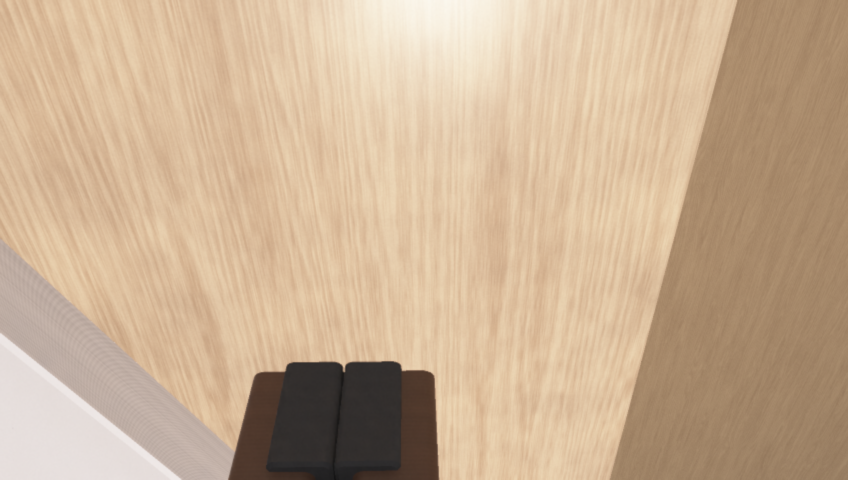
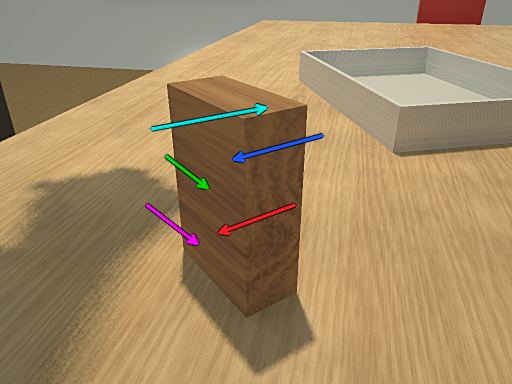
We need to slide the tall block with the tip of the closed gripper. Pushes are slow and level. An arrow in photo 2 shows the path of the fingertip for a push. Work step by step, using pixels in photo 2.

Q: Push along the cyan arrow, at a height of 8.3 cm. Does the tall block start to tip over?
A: Center of mass: (233, 191)
Path: (152, 128) to (265, 107)
The push is 8.3 cm up, and the edge of the base is 1.5 cm past the center of mass.
Tipping takes table friction over about 0.2, and most tables have more.
Answer: Yes
